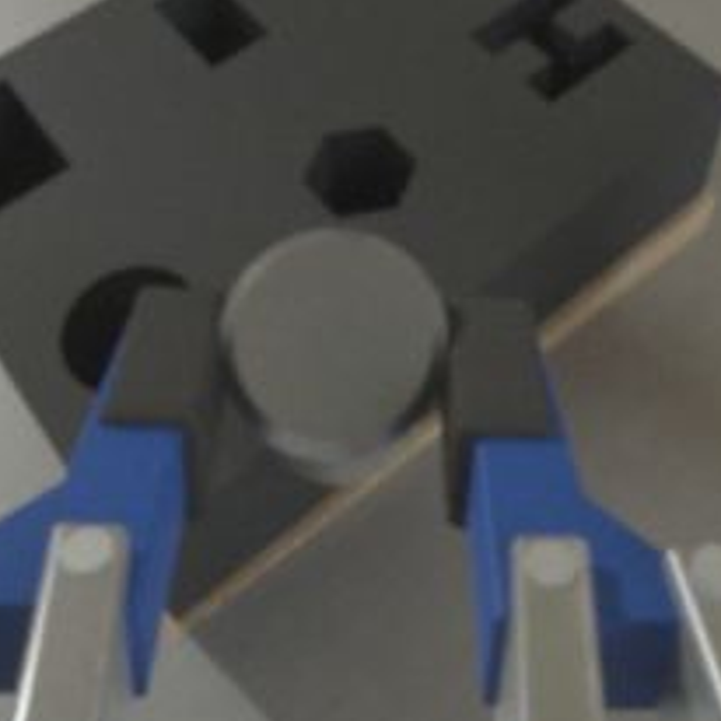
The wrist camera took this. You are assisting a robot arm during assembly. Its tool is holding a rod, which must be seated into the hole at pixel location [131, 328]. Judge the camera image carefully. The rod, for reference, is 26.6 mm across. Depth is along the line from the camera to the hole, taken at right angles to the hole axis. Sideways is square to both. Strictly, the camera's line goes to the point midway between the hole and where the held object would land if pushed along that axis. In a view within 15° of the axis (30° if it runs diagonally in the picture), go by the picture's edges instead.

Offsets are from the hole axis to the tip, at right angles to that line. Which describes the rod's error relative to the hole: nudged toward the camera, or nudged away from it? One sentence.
It's nudged toward the camera.

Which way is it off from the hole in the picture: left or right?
Right

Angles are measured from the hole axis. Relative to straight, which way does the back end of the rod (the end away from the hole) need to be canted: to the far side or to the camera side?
Far side
